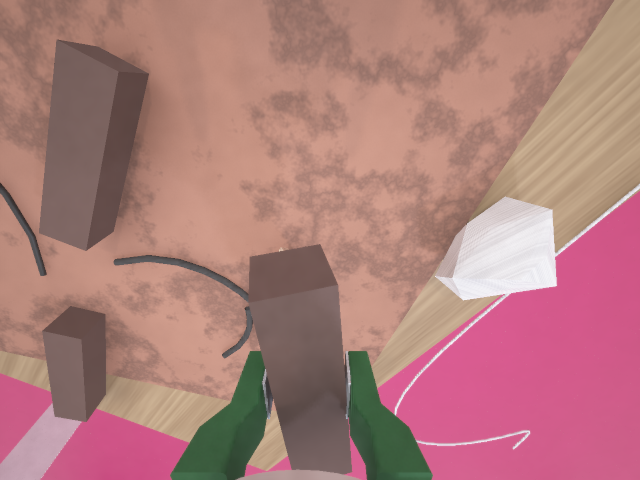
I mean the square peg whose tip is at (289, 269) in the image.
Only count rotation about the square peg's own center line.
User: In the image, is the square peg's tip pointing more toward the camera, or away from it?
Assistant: Toward
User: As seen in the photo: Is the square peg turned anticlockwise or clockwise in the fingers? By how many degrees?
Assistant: Anticlockwise, 12.1°
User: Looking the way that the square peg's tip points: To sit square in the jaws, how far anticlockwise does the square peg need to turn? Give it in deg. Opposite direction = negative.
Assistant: 12.1
